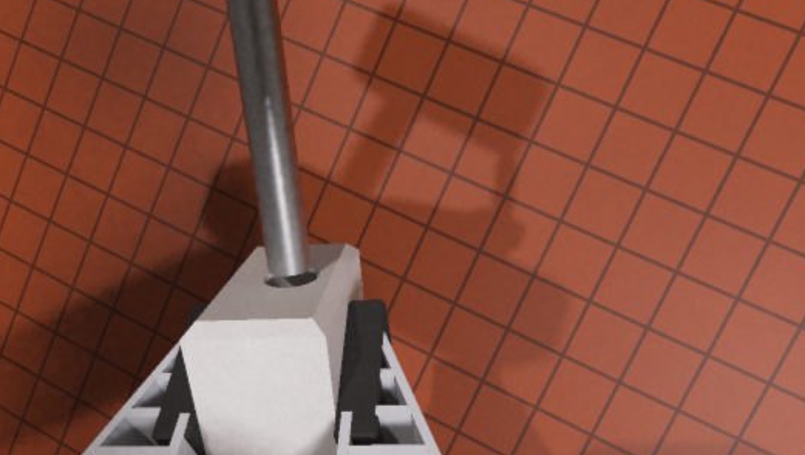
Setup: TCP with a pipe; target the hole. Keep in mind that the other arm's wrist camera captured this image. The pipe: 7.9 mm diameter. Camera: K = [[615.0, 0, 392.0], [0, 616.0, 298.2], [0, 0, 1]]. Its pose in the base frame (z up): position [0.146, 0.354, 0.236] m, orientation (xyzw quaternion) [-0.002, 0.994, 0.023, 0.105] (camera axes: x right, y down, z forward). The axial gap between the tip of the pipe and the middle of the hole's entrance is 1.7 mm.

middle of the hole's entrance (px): (291, 276)
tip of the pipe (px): (290, 268)
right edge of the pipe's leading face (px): (311, 265)
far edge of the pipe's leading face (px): (289, 261)
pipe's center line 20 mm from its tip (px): (274, 158)
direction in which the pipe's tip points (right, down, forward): [0.07, 0.91, 0.40]
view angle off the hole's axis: 69°
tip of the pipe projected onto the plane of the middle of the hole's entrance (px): (291, 276)
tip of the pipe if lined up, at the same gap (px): (290, 267)

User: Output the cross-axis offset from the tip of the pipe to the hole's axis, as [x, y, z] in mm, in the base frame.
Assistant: [-0.1, 0.0, -0.1]

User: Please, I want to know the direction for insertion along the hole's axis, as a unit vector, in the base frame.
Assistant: [0.01, 0.93, -0.37]

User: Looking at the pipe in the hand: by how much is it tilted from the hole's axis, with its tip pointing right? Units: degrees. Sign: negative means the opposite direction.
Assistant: 0

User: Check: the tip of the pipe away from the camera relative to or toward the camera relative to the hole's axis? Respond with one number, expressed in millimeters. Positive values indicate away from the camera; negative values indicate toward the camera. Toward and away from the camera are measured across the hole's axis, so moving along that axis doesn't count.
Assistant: -0.1

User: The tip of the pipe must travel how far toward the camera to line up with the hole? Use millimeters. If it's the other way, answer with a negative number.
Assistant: -0.1

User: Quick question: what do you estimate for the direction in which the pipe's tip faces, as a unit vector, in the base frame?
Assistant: [0.01, 0.93, -0.37]

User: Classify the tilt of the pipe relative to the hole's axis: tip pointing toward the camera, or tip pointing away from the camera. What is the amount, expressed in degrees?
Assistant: 0°

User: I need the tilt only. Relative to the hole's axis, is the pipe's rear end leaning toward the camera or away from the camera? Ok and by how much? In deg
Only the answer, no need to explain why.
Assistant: 0°
